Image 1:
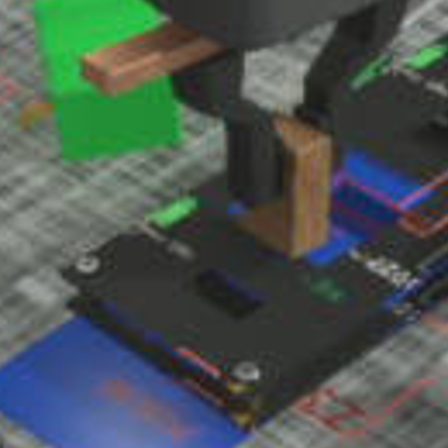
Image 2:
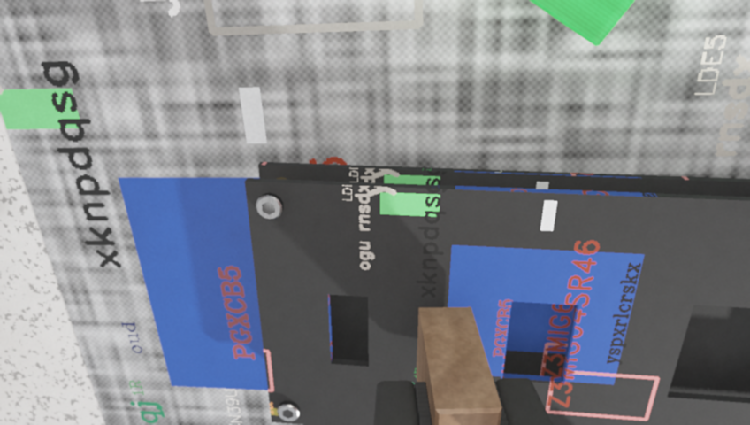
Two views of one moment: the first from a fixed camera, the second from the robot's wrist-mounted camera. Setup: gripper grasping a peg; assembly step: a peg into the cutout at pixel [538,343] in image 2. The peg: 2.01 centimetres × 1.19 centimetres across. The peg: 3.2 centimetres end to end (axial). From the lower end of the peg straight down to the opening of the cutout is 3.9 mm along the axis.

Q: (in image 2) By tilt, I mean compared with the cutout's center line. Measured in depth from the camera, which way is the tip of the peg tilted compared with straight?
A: Toward the camera
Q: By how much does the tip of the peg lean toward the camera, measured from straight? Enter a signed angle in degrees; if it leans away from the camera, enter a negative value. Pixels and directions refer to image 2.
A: 1.9°
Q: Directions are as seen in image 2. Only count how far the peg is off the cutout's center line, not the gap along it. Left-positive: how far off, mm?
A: 22.2 mm
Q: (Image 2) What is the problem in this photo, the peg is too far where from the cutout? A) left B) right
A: A
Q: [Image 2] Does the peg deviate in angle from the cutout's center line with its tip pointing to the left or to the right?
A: left
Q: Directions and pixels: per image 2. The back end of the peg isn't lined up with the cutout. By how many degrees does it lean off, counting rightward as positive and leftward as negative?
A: +7.4°
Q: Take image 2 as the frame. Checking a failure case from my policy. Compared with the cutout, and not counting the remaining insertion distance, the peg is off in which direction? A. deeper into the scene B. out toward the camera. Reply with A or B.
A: B
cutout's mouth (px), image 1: (353, 210)
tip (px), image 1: (283, 236)
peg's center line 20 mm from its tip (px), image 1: (284, 169)
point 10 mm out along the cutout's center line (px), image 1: (351, 179)
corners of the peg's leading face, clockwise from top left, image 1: (243, 228), (273, 213), (323, 244), (293, 259)
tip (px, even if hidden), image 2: (442, 340)
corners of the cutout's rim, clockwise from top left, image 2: (511, 302), (577, 306), (563, 383), (502, 378)
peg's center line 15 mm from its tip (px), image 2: (451, 386)
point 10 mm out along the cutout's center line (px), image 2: (545, 372)
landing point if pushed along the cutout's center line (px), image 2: (442, 330)
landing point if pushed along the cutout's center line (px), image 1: (284, 248)
